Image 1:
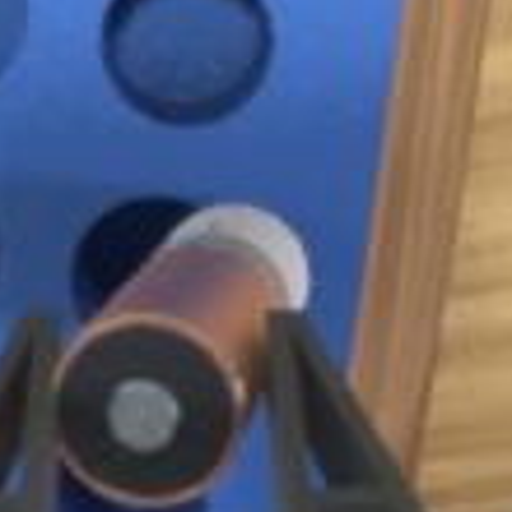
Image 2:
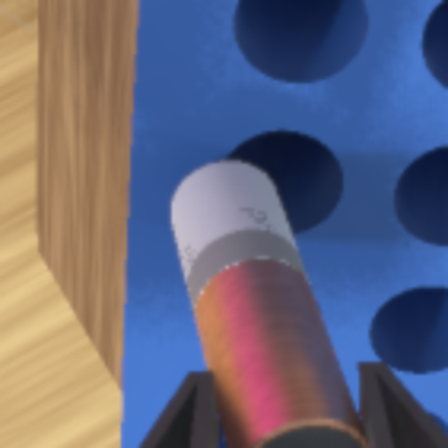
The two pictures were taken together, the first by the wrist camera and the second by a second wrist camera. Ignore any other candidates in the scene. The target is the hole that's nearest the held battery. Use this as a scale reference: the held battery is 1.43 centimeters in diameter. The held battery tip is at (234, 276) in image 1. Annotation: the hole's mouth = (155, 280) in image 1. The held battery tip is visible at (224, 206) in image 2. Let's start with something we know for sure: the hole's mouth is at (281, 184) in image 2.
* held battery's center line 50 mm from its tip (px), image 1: (144, 412)
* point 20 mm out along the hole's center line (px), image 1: (155, 321)
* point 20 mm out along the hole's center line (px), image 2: (286, 276)
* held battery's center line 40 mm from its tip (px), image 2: (285, 408)
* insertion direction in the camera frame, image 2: [-0.09, -0.56, 0.83]
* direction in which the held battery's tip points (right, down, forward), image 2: [-0.25, -0.53, 0.81]
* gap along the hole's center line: 3.3 mm
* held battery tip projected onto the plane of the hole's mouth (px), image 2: (224, 192)
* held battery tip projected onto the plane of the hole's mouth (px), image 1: (233, 270)
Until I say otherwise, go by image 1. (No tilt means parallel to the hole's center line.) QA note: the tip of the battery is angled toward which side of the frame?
Right
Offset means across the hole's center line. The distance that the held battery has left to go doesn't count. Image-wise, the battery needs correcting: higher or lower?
Lower
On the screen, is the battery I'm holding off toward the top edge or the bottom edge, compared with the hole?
top
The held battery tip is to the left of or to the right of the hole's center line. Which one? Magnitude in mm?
right, 7.7 mm
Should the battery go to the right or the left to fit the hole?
It should go to the left.
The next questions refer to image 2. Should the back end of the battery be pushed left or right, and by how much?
Left, 10°
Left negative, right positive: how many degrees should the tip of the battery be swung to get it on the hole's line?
10°
